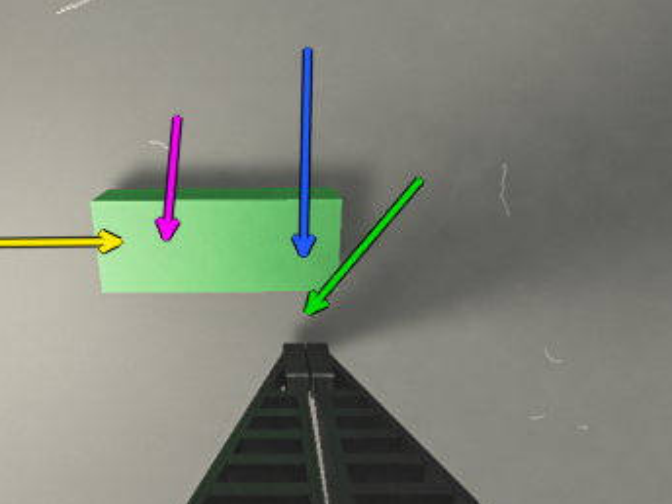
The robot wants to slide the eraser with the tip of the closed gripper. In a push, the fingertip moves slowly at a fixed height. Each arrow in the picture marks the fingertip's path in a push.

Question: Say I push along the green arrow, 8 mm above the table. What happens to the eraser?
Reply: It slides, and turns clockwise by about 25° (seen from above).
